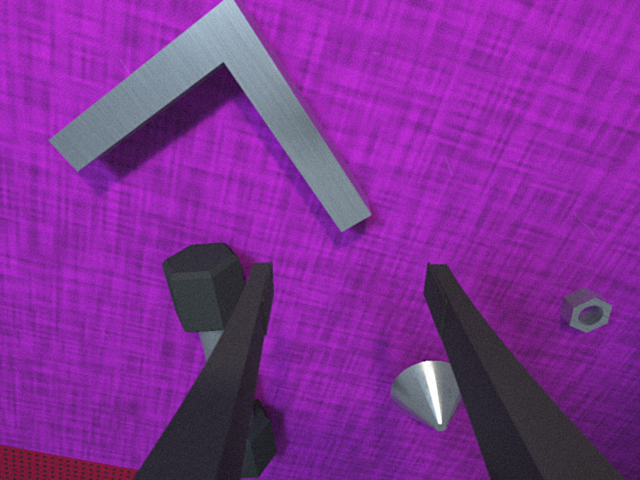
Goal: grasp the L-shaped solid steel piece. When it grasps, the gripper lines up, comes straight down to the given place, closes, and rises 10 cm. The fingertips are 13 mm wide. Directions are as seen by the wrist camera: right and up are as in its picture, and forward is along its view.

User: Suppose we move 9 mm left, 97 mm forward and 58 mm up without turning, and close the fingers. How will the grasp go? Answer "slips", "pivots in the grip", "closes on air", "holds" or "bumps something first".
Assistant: pivots in the grip

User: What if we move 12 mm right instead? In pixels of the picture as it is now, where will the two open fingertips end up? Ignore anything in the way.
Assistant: [309, 277] and [461, 278]

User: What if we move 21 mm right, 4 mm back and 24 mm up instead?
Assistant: [333, 207] and [490, 208]

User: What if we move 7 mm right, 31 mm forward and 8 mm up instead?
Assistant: [299, 251] and [424, 252]

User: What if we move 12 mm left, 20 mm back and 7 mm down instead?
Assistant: [225, 307] and [402, 308]
